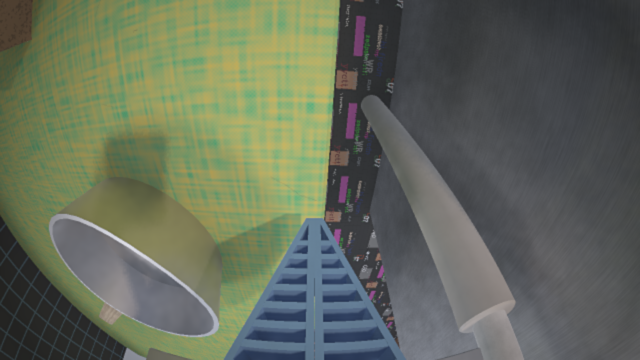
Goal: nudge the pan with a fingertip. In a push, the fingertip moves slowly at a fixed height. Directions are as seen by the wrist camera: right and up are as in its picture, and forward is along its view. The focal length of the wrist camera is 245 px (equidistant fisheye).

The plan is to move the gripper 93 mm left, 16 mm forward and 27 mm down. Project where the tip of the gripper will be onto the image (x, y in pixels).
(181, 254)

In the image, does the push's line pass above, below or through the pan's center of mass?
Through it

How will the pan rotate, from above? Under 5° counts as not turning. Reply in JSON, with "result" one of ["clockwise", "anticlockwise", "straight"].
{"result": "straight"}

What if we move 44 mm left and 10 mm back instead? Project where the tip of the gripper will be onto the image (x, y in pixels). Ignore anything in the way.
(229, 228)

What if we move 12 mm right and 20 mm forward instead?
(334, 220)
